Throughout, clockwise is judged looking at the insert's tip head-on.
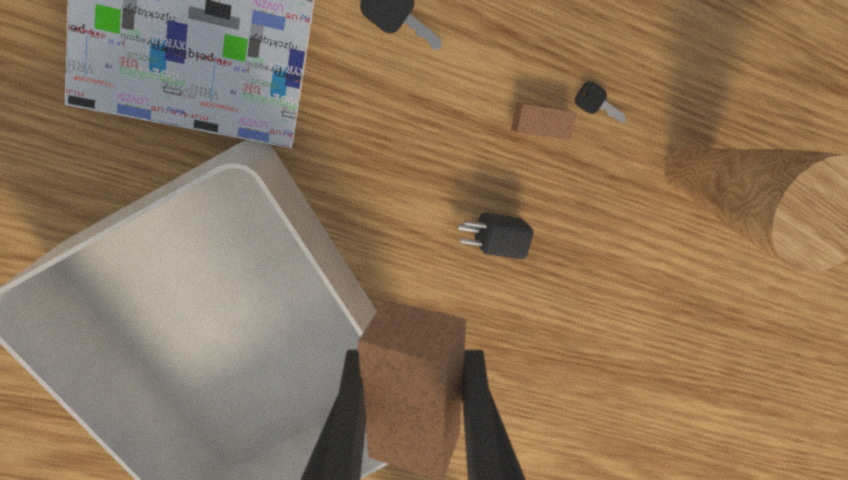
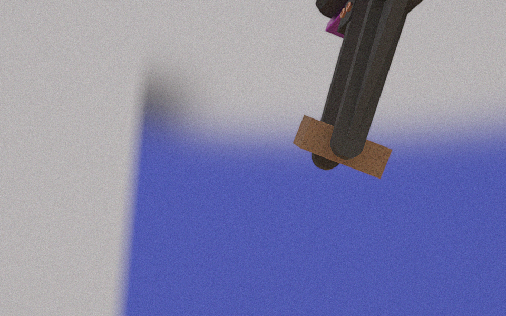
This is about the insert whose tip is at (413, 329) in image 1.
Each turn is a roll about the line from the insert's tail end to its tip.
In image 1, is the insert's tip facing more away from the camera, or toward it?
Toward
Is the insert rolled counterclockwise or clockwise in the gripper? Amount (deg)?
20° clockwise
